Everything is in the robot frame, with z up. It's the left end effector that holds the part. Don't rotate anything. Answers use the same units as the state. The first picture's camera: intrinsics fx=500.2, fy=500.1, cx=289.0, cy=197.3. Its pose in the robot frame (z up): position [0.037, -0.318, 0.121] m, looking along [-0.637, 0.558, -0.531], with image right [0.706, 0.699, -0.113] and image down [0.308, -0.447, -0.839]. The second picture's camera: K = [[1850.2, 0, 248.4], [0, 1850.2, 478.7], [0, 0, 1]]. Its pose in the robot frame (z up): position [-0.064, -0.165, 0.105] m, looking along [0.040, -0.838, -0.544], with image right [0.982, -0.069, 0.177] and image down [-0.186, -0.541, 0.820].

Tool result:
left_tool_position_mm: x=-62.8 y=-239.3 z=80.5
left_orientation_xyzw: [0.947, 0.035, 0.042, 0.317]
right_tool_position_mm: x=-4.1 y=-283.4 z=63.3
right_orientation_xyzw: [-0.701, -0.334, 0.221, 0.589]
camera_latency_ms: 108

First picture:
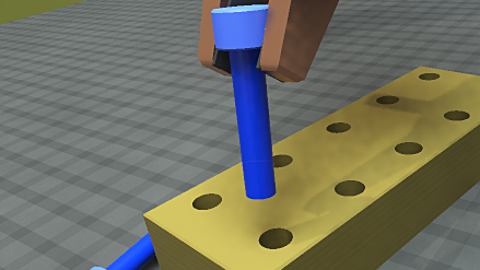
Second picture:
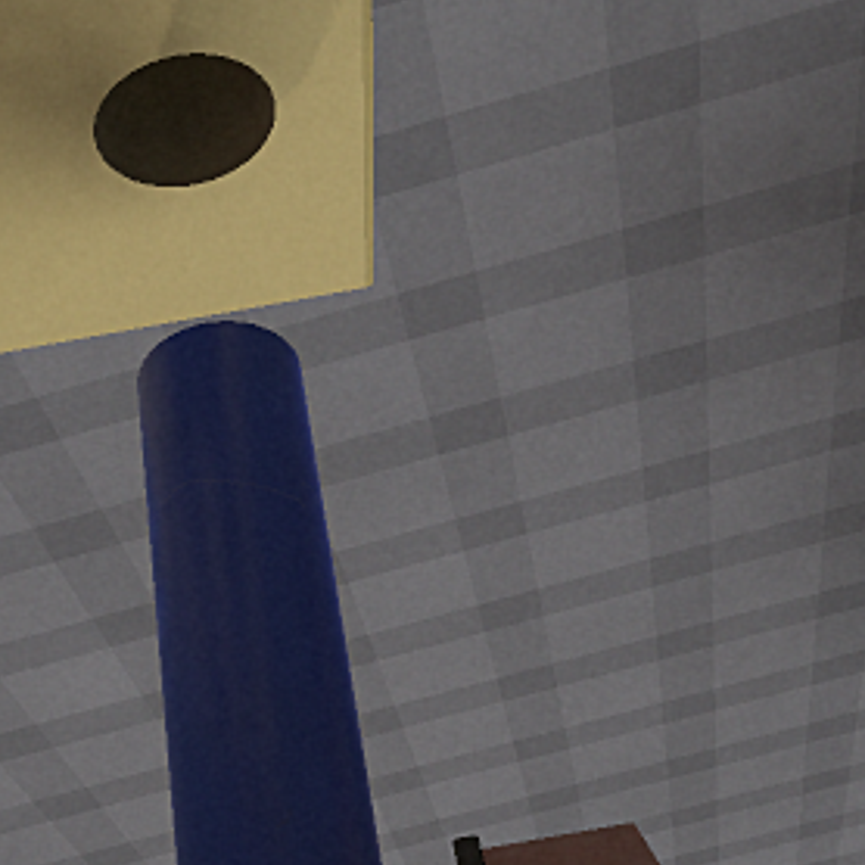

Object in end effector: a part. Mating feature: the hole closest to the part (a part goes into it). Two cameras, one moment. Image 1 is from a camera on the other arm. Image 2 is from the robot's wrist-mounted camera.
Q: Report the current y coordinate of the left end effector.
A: -239.3 mm

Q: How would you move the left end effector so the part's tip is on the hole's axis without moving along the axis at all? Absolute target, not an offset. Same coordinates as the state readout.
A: x=-61.7 y=-237.4 z=80.5
